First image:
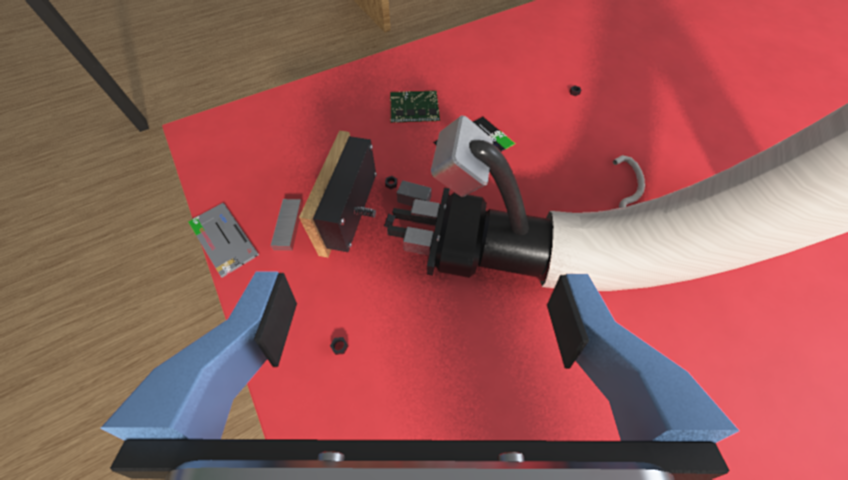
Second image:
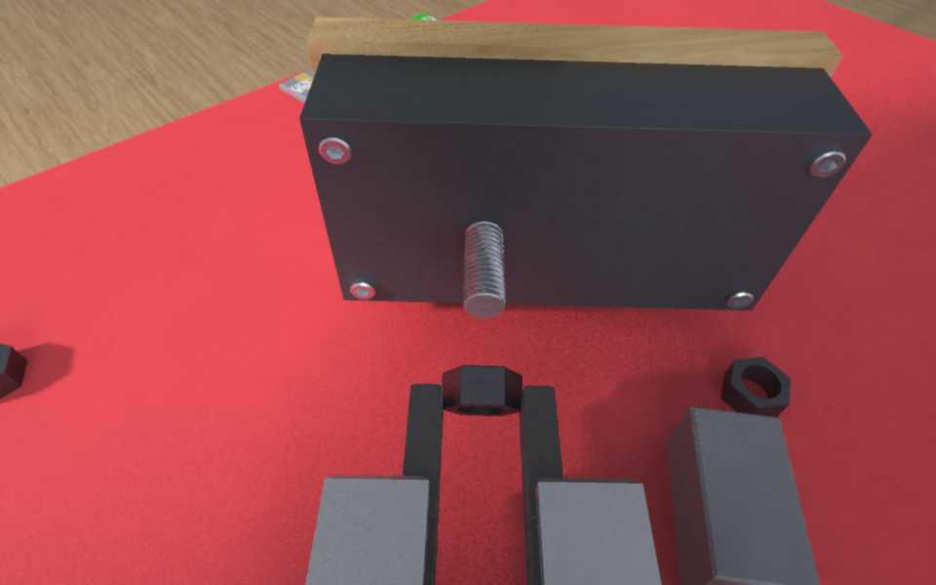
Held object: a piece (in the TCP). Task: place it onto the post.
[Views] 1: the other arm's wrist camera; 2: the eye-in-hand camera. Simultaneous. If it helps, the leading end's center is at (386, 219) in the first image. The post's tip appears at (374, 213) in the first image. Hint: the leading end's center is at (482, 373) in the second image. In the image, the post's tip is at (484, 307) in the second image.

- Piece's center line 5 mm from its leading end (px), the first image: (391, 221)
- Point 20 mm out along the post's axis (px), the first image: (396, 217)
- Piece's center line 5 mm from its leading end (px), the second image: (481, 400)
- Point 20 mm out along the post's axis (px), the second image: (484, 404)
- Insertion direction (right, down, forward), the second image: [0.02, -0.77, 0.63]
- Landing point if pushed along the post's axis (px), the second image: (482, 329)
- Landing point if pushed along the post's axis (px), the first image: (375, 218)

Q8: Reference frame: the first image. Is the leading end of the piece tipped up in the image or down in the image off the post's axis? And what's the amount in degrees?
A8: Up, 10 degrees

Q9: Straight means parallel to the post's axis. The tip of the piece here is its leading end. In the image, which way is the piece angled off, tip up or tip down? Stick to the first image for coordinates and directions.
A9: Tip up

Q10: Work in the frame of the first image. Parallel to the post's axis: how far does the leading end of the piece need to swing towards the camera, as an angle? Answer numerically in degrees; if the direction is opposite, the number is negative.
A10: -15

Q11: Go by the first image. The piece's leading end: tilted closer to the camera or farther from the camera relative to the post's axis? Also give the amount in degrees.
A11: Closer, 15 degrees

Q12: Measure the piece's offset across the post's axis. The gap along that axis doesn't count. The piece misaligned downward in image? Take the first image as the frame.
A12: Yes

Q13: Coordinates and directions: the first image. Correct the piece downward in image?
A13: No

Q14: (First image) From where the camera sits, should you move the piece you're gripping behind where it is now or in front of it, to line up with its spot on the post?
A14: In front

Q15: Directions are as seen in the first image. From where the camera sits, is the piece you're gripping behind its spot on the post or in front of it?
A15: Behind

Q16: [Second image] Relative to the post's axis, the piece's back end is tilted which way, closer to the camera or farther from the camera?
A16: Farther
